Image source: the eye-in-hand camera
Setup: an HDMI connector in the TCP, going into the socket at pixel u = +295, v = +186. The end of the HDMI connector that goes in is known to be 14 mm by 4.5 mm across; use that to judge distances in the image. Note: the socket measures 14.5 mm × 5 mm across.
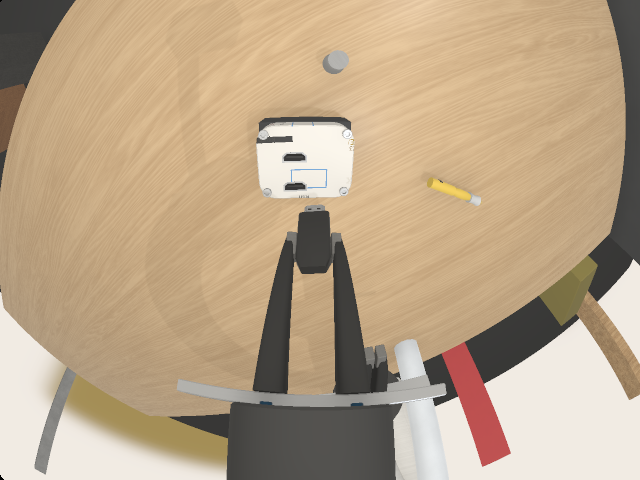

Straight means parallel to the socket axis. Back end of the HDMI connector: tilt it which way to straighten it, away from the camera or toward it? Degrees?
Toward the camera, 15.9°

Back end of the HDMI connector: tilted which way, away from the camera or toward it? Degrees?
Away from the camera, 15.9°

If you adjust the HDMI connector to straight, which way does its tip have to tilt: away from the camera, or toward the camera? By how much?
Away from the camera, 15.9 degrees

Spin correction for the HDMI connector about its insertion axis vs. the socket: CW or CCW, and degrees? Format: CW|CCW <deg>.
CW 6.6

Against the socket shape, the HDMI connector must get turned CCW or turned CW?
CW

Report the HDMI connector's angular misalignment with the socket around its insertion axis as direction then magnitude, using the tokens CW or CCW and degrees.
CCW 6.6

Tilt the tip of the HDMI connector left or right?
Left

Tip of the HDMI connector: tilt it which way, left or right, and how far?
4.0° to the left

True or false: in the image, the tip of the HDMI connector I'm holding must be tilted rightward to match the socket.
False

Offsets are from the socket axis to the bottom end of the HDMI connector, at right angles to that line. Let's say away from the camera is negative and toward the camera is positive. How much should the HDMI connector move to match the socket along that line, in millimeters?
+10.9 mm

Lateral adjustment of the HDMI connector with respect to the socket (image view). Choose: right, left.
Left

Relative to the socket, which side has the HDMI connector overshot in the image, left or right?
Right

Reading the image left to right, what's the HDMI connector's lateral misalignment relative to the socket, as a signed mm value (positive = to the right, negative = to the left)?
+13.0 mm
